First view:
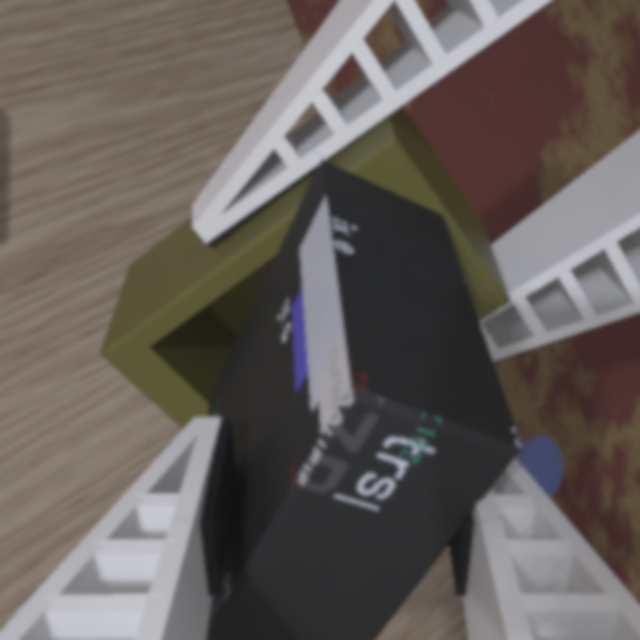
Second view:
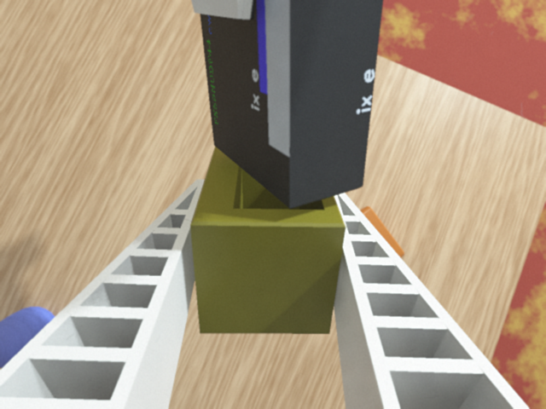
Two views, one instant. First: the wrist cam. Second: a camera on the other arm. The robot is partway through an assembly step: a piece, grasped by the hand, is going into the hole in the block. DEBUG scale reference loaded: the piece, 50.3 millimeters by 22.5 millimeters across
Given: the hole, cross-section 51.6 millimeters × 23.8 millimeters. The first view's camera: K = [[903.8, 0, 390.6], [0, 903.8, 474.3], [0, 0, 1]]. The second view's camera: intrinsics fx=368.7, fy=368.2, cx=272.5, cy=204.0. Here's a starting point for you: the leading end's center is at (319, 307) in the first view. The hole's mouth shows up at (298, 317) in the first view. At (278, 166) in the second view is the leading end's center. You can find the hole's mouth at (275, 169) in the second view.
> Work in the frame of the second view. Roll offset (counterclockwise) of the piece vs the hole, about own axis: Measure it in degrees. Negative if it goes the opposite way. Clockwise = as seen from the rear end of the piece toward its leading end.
27
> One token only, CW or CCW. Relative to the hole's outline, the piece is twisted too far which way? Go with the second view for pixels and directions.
CCW
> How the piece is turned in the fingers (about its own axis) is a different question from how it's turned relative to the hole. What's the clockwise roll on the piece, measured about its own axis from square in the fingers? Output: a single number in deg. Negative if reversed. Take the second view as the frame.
26
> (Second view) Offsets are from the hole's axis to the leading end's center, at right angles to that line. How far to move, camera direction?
5.2 mm away from the camera.
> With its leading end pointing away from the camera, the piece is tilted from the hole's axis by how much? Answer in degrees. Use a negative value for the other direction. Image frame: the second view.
0
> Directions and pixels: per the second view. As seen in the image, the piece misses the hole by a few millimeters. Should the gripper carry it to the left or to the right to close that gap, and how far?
To the left, 0.9 mm
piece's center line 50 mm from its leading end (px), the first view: (337, 497)
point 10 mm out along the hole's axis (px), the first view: (297, 345)
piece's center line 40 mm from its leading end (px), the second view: (276, 19)
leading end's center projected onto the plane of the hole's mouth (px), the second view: (278, 176)
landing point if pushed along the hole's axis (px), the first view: (318, 298)
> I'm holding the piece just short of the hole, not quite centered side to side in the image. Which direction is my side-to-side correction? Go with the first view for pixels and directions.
Leftward.
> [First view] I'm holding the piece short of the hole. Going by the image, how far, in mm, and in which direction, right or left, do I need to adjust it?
3.8 mm, left
